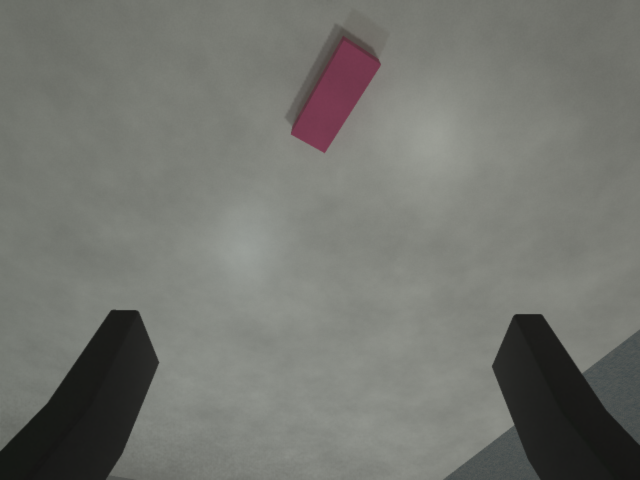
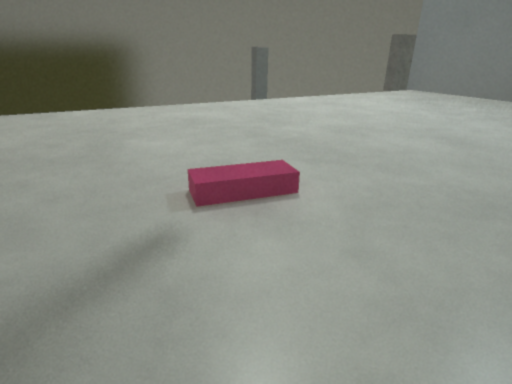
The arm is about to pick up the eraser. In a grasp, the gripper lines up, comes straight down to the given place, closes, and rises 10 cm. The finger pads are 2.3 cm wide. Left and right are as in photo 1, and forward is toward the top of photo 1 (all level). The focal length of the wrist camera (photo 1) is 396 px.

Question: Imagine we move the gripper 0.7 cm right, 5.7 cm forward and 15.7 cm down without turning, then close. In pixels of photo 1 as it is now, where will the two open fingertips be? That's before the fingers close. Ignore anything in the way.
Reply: (245, 21) and (438, 21)

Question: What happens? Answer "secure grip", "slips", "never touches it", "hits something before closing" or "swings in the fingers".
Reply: slips

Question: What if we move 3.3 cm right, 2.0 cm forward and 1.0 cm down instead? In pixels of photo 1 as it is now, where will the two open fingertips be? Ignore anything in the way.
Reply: (265, 262) and (635, 265)

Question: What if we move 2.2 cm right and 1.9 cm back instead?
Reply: (237, 379) and (558, 383)

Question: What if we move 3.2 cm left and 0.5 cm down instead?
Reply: (46, 322) and (382, 326)

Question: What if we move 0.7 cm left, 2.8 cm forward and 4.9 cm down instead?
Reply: (159, 167) and (452, 169)

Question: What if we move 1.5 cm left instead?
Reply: (97, 338) and (448, 341)

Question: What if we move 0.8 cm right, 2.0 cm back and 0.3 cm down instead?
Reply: (195, 371) and (508, 375)

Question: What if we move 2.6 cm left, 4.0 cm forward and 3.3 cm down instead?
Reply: (63, 156) and (406, 158)

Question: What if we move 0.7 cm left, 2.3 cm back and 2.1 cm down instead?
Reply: (167, 332) and (442, 335)
